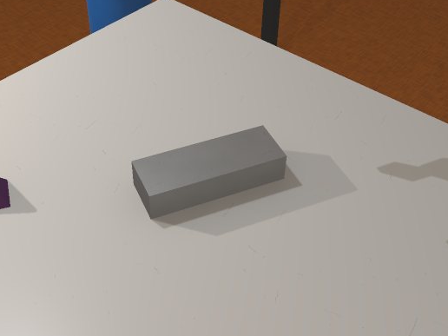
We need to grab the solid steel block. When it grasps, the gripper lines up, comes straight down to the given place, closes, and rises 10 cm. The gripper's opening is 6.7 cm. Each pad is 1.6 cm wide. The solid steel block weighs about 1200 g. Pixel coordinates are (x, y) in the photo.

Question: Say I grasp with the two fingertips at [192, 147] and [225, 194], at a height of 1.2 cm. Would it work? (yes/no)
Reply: yes
